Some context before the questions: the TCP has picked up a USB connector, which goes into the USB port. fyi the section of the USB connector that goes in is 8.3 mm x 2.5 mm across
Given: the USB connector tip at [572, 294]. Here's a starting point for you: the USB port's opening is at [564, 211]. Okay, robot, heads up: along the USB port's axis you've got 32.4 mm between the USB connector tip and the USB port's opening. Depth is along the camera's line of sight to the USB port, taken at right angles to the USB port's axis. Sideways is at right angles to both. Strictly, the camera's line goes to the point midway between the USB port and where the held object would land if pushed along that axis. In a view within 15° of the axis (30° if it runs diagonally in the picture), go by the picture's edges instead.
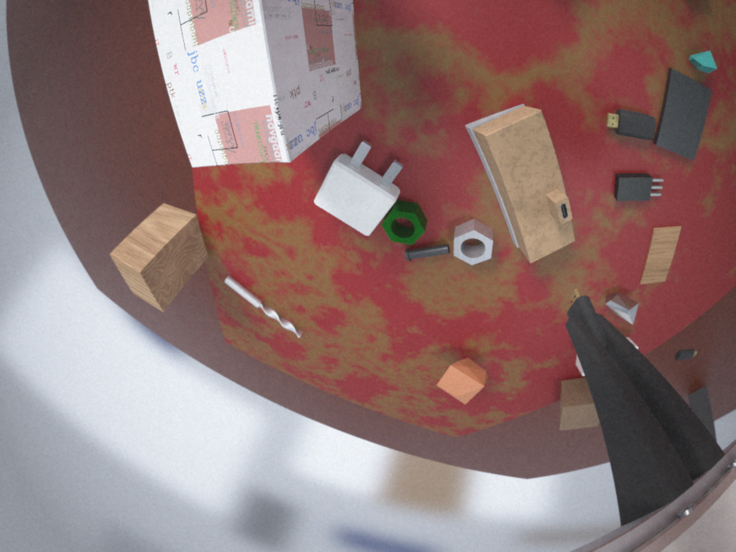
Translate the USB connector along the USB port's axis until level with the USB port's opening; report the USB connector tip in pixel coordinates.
[545, 256]
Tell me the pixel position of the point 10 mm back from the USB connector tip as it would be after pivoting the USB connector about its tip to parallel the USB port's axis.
[582, 308]
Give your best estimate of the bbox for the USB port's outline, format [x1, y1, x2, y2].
[561, 203, 567, 218]
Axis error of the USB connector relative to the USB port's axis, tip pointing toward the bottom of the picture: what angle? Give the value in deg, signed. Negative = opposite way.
-10
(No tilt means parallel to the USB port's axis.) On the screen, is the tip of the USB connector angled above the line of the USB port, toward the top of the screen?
Yes
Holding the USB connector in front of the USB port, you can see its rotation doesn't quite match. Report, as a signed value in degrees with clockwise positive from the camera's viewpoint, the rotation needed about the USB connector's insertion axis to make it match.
-32 degrees
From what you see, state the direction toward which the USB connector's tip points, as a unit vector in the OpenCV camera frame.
[0.09, -0.72, 0.69]
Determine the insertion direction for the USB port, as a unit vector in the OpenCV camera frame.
[0.02, -0.59, 0.80]
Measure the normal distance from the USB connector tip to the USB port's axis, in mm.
28.4
